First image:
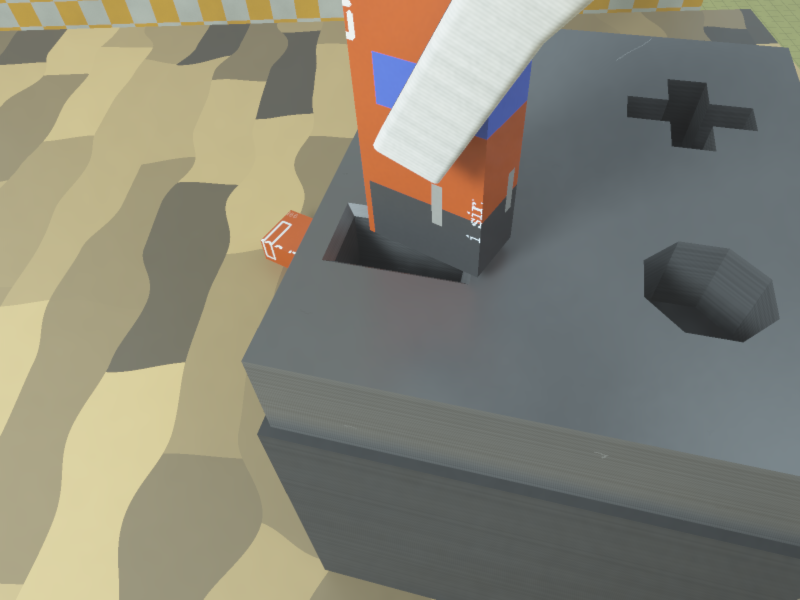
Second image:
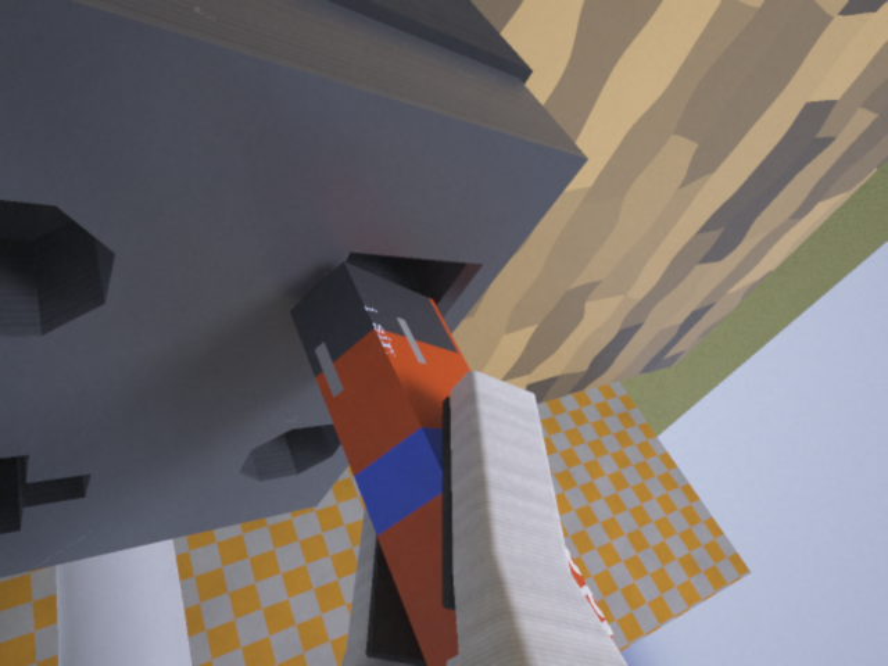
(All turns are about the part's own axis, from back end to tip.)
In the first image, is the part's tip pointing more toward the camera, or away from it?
away
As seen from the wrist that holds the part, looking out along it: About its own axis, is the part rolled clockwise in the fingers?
yes
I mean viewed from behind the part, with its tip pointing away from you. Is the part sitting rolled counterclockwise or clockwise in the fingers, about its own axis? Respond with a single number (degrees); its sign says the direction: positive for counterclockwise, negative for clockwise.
-21
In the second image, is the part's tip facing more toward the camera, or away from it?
away
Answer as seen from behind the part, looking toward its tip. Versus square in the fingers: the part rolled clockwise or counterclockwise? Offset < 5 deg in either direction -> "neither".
clockwise
